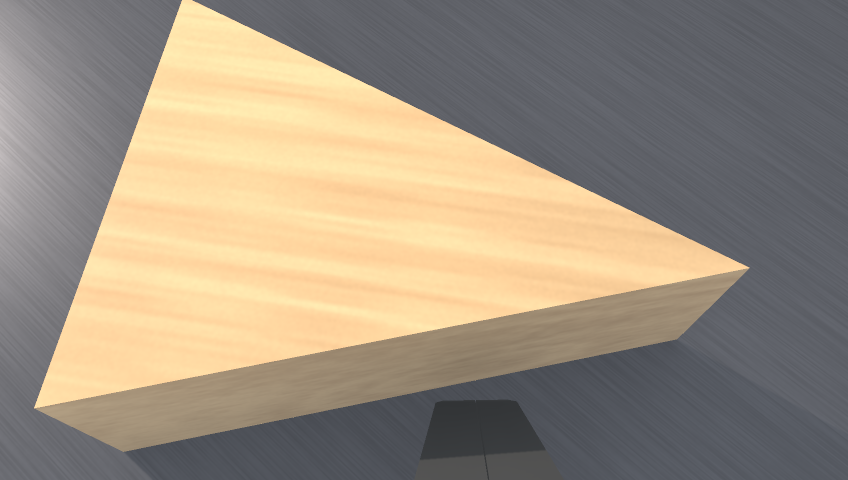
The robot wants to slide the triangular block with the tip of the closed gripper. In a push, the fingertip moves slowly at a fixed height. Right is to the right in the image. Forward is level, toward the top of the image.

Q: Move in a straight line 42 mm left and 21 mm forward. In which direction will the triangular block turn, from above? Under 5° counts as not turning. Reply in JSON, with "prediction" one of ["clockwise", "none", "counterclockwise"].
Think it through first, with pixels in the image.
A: The push goes from (475, 411) to (231, 293).
In the image, it goes mostly left.
The center of mass is at (333, 252). Projected to the push's height, it's at (337, 270).
The push's line passes below the center of mass.
Pushing left, below the center of mass, turns it clockwise.
Answer: {"prediction": "clockwise"}

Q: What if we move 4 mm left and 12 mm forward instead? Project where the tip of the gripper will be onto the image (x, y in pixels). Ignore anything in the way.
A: (452, 339)

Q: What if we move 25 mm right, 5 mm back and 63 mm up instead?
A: (802, 322)
